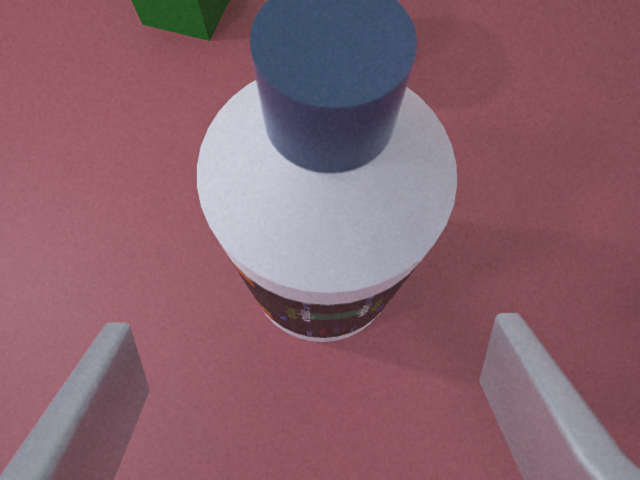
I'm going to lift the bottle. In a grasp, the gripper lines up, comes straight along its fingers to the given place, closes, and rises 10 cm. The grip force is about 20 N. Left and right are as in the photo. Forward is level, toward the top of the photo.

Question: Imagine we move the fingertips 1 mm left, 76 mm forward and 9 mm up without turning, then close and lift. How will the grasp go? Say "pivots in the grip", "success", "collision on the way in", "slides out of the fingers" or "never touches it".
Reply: success

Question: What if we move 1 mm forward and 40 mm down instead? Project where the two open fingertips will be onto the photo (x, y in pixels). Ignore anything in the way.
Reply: [194, 366] and [434, 360]

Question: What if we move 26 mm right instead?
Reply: [270, 359] and [614, 350]
